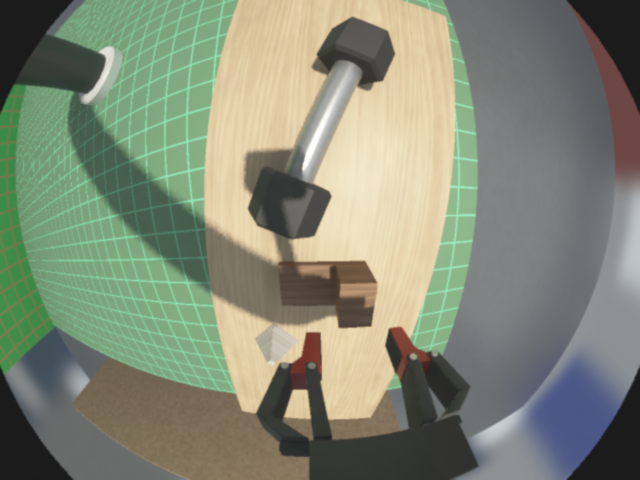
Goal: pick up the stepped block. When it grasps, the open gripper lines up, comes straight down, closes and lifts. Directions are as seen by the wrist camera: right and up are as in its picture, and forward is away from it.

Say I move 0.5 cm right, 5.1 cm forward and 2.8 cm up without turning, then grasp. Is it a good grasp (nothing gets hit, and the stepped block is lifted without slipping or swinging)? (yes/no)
yes

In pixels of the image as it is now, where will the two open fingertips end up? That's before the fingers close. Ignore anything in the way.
[325, 288] and [377, 286]

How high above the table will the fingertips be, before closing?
1.9 cm

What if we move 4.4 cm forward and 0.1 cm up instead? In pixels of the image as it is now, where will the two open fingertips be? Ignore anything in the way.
[320, 318] and [372, 316]

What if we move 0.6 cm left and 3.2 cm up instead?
[312, 299] and [381, 296]

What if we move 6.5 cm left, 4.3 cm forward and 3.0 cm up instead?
[249, 285] and [301, 286]

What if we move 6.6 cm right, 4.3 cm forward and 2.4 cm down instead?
[389, 339] and [432, 332]

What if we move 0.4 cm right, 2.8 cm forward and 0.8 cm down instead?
[325, 334] and [380, 331]

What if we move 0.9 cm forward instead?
[320, 335] and [383, 332]

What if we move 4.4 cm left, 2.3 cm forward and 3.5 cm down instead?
[271, 362] and [325, 363]

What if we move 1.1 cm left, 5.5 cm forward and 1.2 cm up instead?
[309, 303] and [359, 302]
